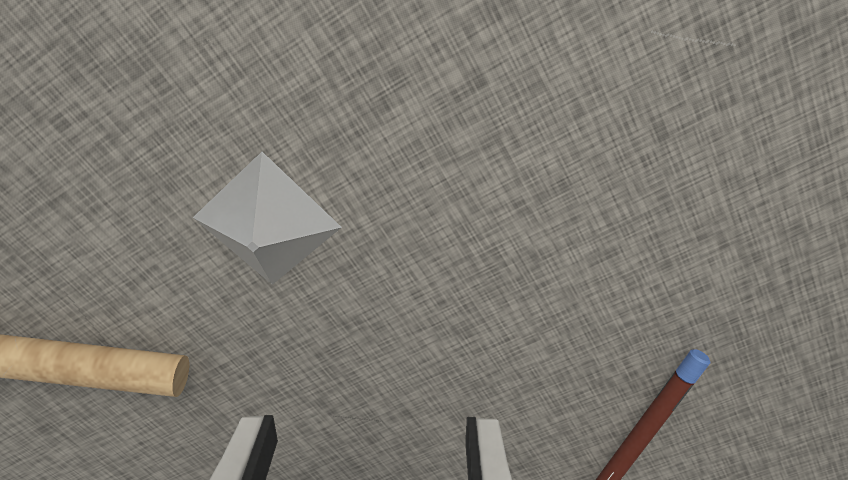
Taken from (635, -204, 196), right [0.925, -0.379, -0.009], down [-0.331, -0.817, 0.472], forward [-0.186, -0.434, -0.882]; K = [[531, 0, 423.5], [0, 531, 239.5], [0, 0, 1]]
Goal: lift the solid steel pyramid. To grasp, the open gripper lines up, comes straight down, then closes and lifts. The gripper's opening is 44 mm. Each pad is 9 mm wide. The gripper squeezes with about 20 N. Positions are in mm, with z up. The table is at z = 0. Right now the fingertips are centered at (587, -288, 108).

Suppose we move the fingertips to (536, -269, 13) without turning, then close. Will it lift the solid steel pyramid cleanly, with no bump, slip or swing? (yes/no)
no
